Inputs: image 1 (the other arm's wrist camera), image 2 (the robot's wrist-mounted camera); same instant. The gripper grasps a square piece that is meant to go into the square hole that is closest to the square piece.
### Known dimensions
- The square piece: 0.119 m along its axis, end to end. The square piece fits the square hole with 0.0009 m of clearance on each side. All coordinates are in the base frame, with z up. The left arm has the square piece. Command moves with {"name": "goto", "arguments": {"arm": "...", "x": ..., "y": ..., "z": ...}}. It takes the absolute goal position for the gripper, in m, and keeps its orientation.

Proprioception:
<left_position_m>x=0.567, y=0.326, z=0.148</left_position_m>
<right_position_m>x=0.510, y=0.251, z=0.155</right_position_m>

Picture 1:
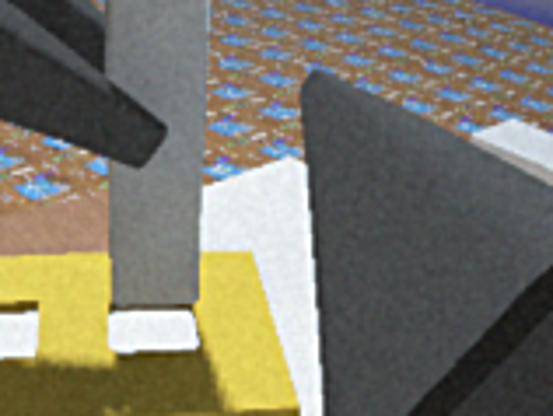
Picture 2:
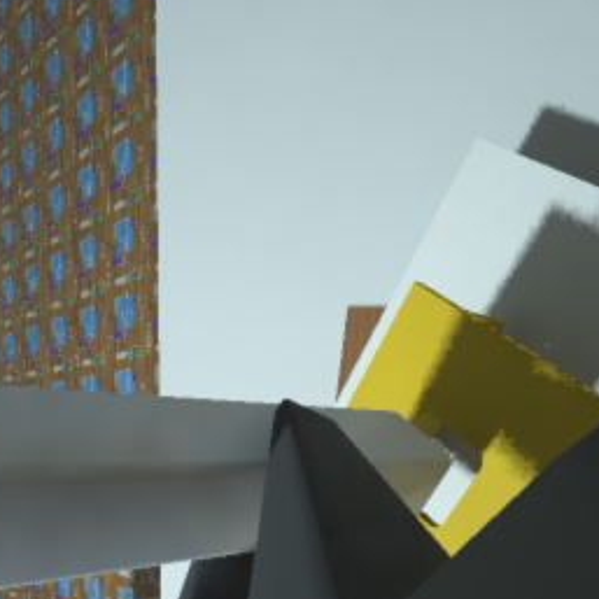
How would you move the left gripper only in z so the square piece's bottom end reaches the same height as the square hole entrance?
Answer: {"name": "goto", "arguments": {"arm": "left", "x": 0.567, "y": 0.326, "z": 0.133}}
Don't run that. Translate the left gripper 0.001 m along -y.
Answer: {"name": "goto", "arguments": {"arm": "left", "x": 0.567, "y": 0.325, "z": 0.148}}
